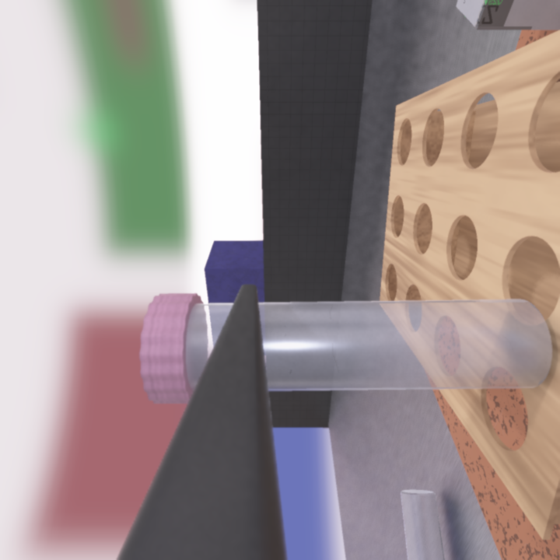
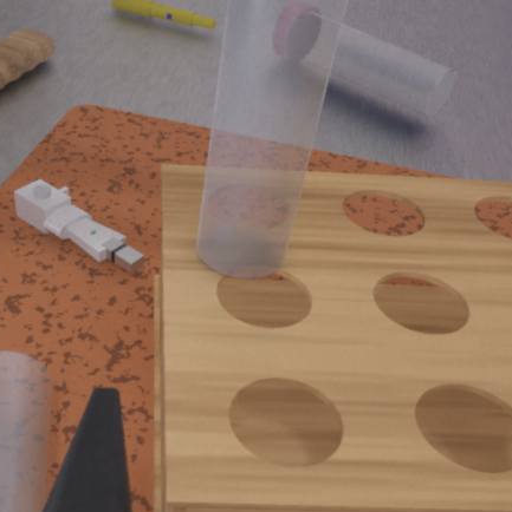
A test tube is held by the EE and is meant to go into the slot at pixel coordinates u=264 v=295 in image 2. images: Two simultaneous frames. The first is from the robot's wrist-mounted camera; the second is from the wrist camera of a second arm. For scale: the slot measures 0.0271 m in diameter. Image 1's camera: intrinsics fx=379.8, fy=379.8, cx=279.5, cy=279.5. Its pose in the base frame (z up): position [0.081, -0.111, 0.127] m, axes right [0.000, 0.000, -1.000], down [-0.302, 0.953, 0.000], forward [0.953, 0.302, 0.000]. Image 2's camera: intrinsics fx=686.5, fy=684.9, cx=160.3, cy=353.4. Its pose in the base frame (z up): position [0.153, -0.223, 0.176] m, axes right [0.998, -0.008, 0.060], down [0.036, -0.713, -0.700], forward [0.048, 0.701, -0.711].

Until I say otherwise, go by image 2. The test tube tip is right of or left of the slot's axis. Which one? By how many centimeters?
0.92 cm left

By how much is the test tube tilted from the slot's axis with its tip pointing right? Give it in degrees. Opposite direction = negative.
0

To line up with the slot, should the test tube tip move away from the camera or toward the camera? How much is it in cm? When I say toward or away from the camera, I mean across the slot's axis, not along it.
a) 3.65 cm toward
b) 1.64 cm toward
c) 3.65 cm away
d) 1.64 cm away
b

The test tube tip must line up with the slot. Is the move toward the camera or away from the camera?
toward

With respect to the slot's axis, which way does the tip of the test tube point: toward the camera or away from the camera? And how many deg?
1 degree toward
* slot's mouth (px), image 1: (528, 280)
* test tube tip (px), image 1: (524, 342)
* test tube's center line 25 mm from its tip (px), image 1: (442, 343)
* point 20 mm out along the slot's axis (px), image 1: (462, 280)
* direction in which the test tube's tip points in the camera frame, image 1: [1.00, -0.02, -0.02]
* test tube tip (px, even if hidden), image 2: (240, 253)
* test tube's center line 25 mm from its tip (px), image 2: (253, 178)
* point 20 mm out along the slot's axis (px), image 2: (277, 237)
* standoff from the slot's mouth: 0.08 cm
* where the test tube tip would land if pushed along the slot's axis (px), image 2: (239, 255)
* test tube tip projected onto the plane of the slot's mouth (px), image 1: (527, 342)

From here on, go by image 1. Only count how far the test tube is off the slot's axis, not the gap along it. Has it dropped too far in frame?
Yes
